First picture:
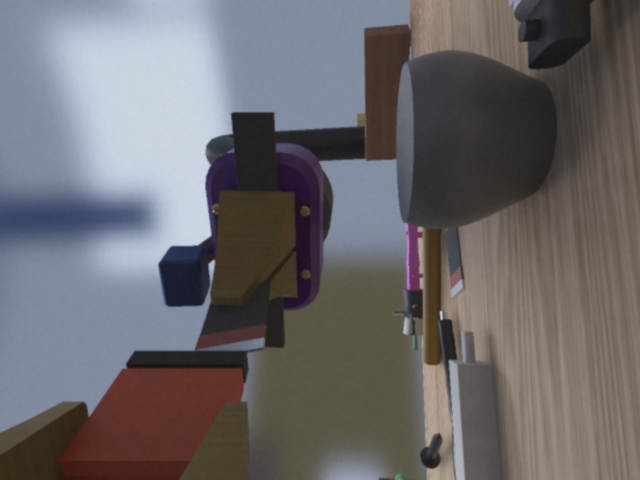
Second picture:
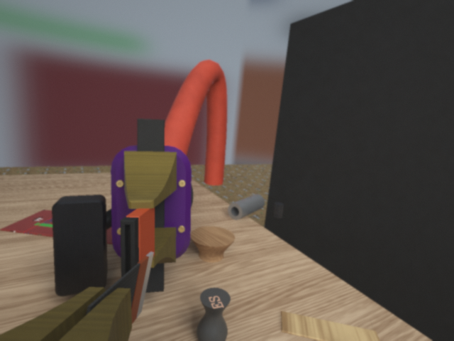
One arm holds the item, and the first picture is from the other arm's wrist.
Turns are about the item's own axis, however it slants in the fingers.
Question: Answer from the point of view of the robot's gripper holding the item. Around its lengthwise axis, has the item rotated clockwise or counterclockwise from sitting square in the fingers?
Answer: Clockwise
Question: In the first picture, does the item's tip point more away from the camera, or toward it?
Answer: Toward
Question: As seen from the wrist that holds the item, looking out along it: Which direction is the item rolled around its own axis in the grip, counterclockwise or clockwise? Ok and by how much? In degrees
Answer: Clockwise, 11°
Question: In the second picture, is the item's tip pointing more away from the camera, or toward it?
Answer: Away
